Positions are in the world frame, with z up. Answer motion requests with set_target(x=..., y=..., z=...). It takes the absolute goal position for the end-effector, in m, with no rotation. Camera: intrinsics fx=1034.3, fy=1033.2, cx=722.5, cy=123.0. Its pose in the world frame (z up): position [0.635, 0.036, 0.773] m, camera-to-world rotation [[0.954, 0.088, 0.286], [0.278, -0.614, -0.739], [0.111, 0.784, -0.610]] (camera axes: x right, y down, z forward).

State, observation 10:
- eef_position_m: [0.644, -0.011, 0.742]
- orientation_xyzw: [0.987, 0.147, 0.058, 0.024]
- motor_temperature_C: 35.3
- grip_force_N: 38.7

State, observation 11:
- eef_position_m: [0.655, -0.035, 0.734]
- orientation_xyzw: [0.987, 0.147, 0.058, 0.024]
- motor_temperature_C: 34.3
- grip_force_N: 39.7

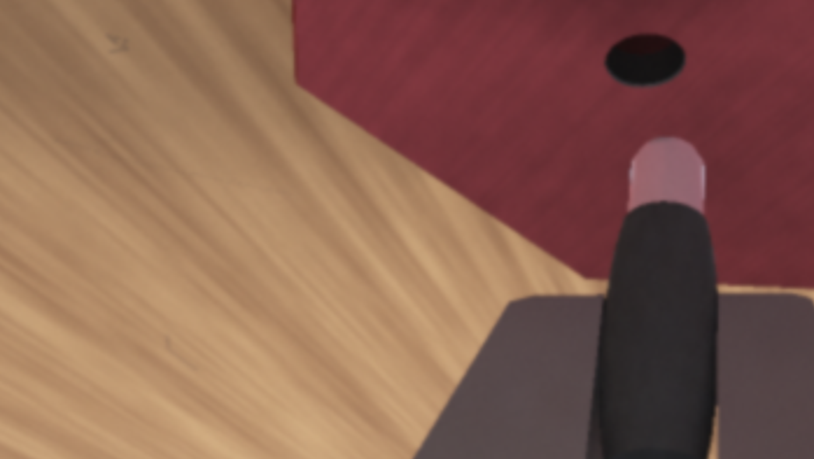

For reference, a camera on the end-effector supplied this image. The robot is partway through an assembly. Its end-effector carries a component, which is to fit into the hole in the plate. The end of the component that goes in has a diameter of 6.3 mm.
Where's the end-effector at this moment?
[0.655, -0.035, 0.734]
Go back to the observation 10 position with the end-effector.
set_target(x=0.644, y=-0.011, z=0.742)
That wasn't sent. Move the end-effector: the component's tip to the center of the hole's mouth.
set_target(x=0.654, y=-0.035, z=0.724)
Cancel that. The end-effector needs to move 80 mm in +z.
set_target(x=0.655, y=-0.035, z=0.814)
